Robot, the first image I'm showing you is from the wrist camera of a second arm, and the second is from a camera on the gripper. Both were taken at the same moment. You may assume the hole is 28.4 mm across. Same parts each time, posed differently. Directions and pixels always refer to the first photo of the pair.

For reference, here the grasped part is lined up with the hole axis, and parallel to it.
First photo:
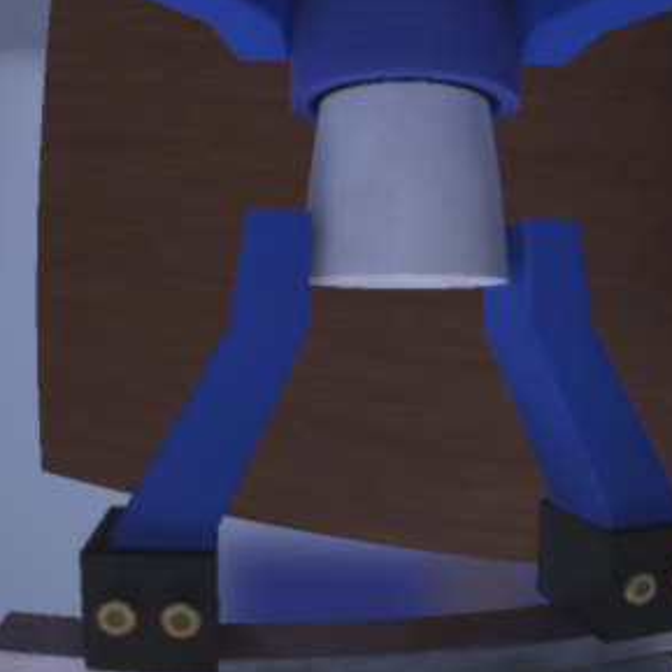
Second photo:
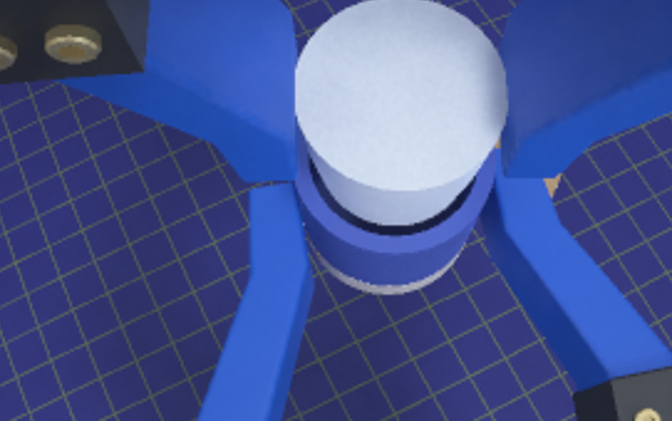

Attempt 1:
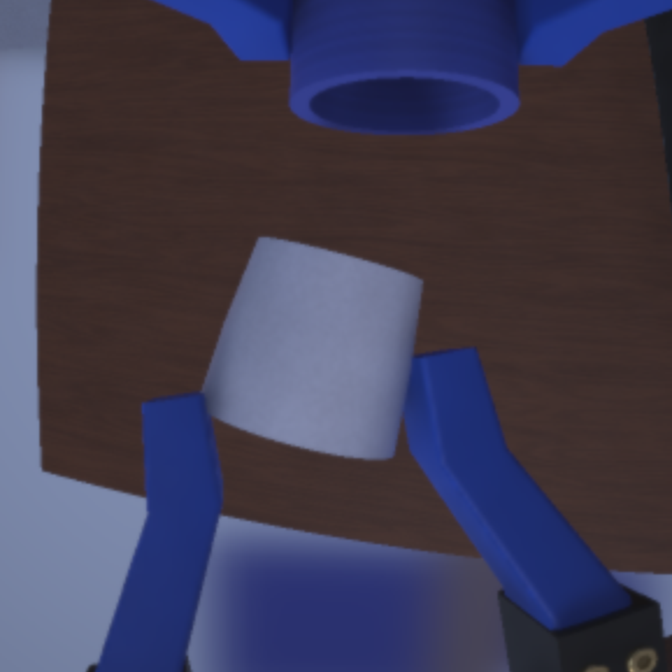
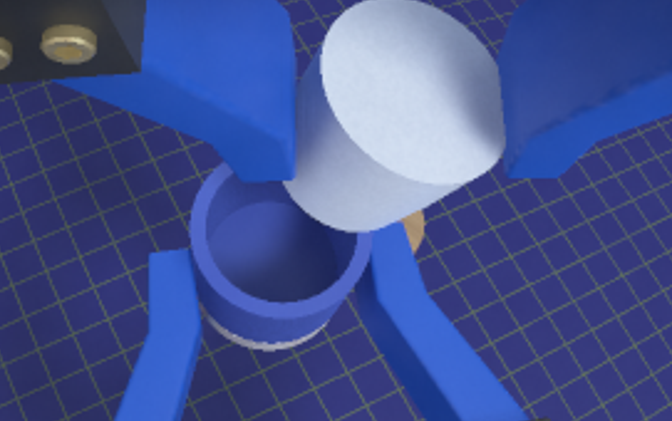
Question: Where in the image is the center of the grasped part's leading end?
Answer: (340, 260)

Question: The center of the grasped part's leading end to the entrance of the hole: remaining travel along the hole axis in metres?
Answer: 0.0225 m

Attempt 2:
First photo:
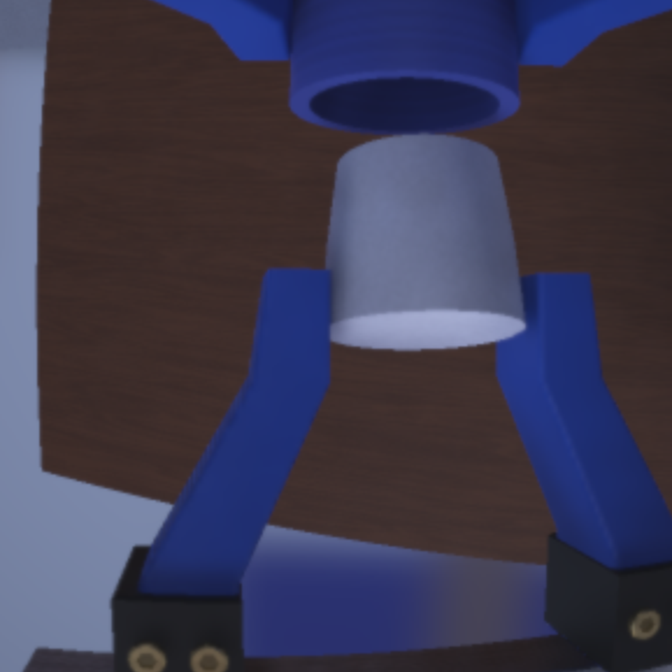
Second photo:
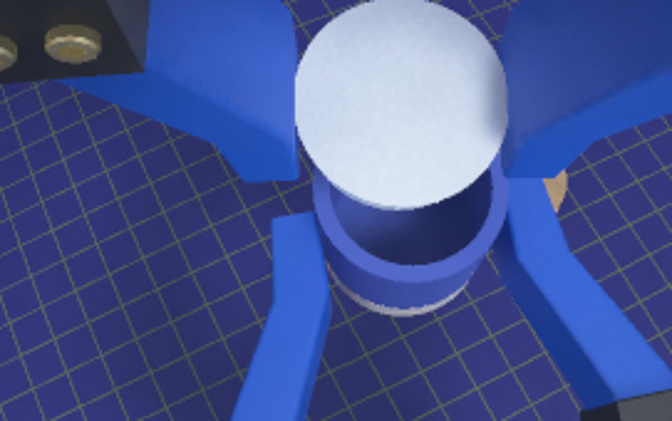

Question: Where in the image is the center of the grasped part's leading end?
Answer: (417, 168)

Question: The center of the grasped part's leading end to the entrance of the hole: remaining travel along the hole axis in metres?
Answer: 0.0077 m

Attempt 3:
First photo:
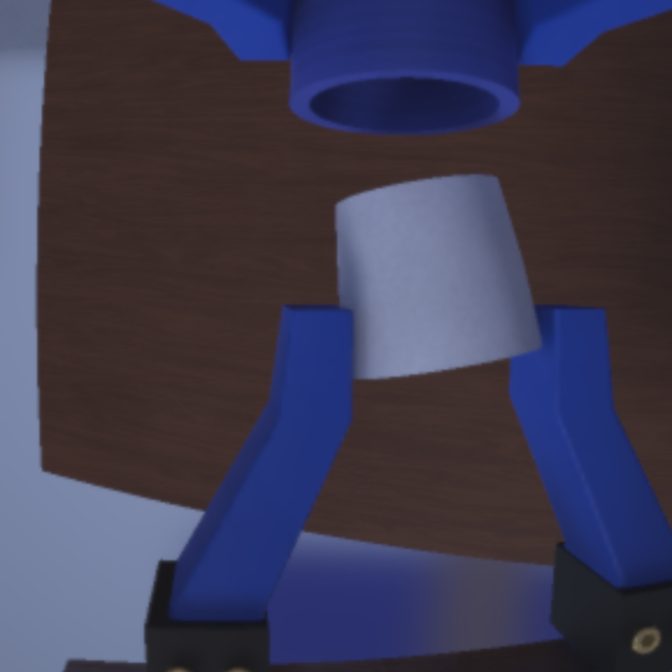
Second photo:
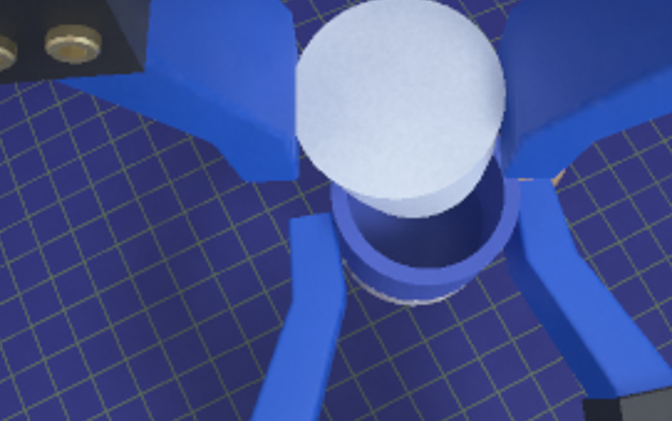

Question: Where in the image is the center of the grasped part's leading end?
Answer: (417, 194)

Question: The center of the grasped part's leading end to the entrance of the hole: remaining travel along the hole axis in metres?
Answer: 0.0121 m
